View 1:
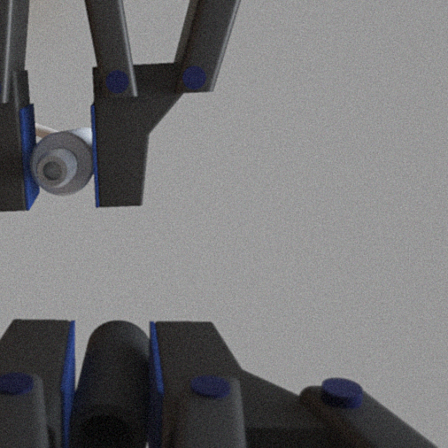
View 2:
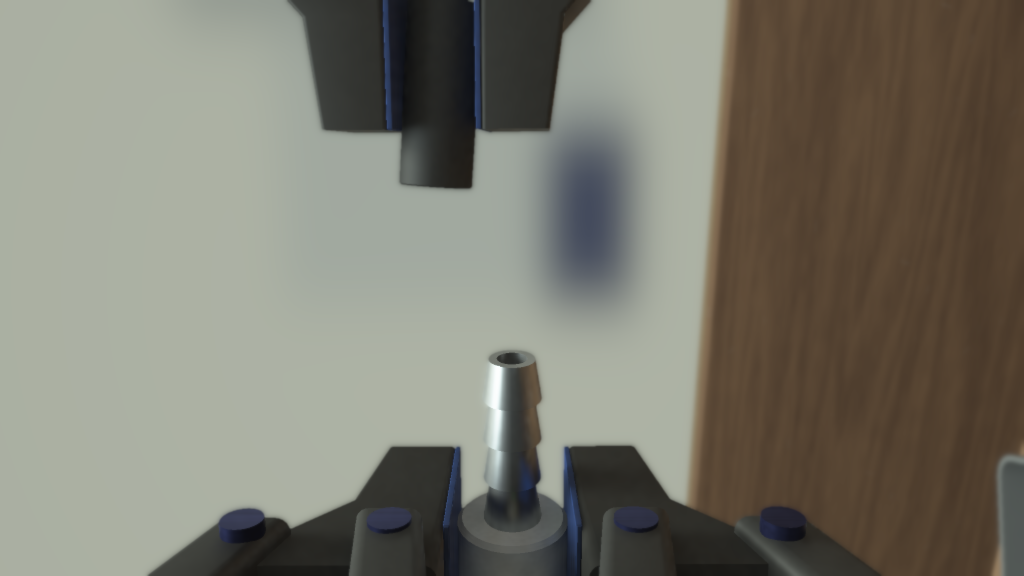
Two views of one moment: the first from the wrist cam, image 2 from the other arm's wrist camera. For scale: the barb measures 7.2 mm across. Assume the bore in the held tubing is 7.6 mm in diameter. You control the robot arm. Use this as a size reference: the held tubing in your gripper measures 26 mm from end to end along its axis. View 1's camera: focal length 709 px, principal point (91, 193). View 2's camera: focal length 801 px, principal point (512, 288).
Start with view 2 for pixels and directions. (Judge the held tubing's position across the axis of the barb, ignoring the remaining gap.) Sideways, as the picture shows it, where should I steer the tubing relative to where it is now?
Further right
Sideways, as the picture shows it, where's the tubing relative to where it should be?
Too far left
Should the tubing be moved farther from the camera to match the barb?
No
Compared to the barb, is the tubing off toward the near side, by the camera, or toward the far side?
Toward the far side, 29.6 mm.
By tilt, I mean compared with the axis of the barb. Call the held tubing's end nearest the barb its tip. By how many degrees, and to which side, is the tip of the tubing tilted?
5° to the left
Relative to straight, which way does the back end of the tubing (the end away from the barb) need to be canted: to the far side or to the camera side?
Camera side
